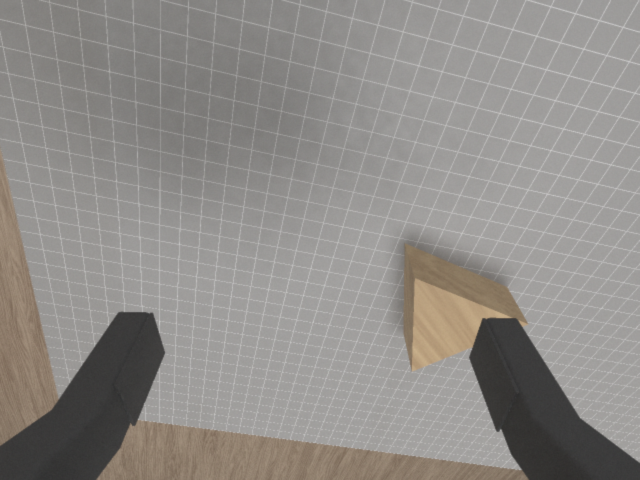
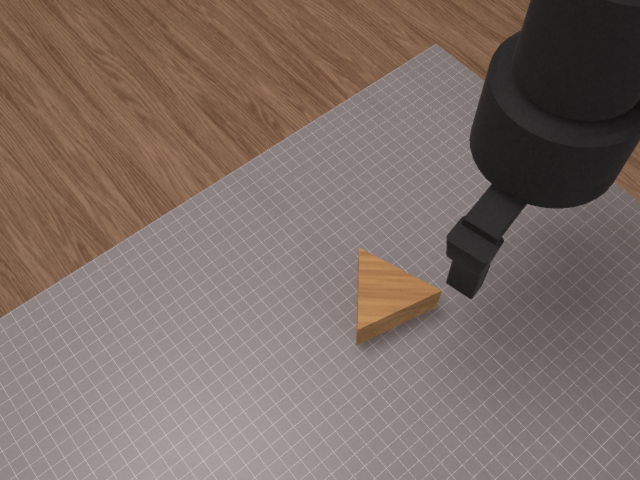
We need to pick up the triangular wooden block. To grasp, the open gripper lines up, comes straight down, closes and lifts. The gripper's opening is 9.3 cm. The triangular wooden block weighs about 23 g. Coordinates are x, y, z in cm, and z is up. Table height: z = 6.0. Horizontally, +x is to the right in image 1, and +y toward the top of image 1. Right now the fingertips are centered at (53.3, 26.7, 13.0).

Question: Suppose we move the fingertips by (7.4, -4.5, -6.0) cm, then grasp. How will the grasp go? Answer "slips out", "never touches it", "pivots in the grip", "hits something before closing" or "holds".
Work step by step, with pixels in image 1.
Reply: Open fingertips: (375, 305) and (569, 308)
Their height above the table: 1.0 cm
Way in: clear.
The fingers overlap it by 1.5 cm from their tips.
Width at the pads: 5.1 cm
Once gripped, the pads press on it head-on.
Weight: about 23 g
Center of mass: (444, 307), 0.7 cm horizontally from the middle of where it's gripped
The pads can hold that.
Answer: holds
